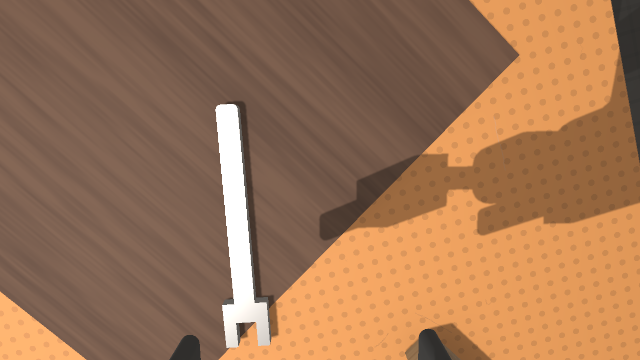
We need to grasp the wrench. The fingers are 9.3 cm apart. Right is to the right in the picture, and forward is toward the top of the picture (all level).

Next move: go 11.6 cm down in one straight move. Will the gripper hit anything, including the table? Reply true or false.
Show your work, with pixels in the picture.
Path of the gripper's tip: (309, 350) to (311, 256)
Height above the table: 11.2 cm to -0.4 cm
After 10.4 cm, a finger hits the wrench at (242, 255).
Answer: true
